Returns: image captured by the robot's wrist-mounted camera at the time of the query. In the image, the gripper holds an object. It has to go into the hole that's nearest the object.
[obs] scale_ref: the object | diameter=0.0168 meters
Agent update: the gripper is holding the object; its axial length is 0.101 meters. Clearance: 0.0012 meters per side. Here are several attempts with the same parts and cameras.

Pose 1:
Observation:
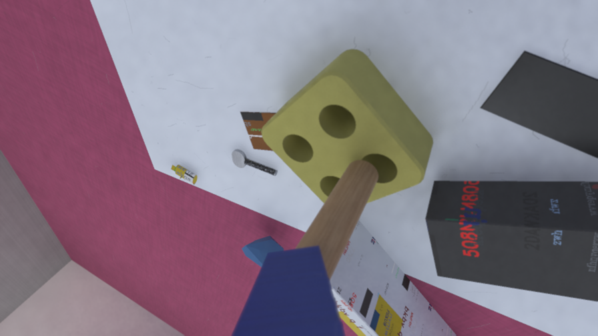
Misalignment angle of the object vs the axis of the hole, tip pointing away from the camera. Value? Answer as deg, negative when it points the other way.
+6
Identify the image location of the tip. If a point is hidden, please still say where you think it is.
[363, 172]
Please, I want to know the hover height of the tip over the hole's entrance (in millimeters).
1.1

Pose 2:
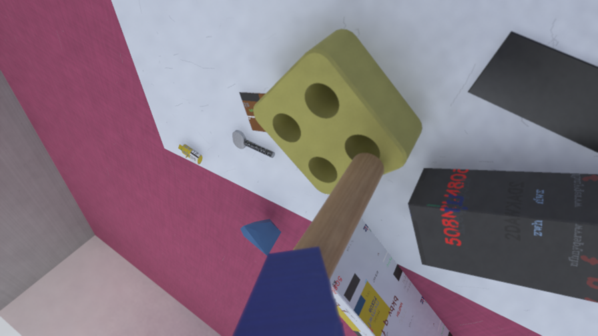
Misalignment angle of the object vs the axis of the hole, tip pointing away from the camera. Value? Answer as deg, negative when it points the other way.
+4
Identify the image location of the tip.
[368, 165]
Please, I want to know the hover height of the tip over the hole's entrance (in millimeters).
2.5

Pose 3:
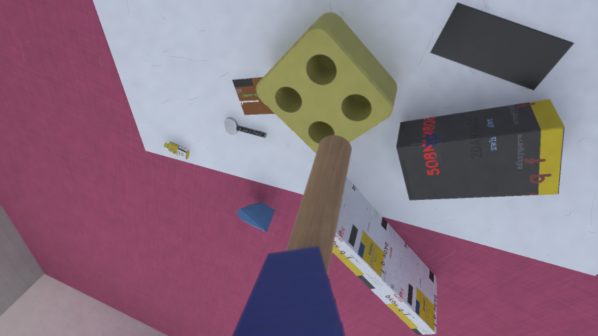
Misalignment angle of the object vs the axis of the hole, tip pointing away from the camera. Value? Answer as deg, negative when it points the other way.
-2
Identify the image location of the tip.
[335, 146]
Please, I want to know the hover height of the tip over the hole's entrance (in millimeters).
49.5

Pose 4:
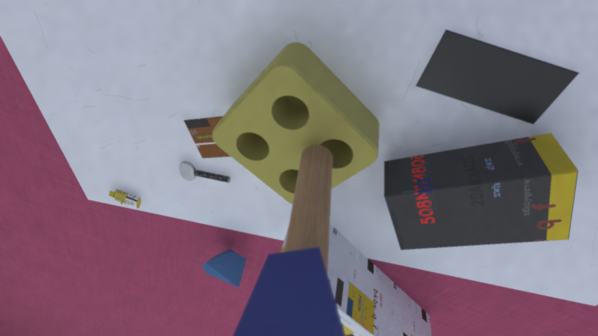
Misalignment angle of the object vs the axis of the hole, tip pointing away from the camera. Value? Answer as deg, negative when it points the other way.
+2
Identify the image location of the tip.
[317, 156]
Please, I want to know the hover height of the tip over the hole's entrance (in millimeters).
1.5

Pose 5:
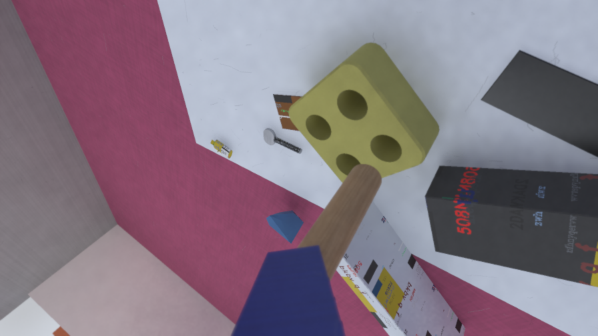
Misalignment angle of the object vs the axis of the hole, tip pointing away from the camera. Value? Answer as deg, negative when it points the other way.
+10
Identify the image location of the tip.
[366, 176]
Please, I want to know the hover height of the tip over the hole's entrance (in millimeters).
29.0

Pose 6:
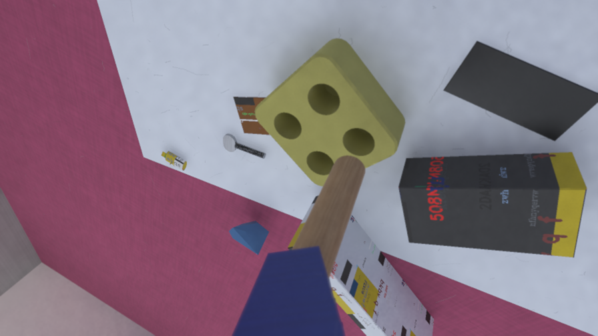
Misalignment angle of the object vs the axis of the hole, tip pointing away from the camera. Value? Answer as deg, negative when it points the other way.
+4
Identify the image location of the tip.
[350, 167]
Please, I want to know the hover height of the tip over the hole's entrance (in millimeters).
24.6
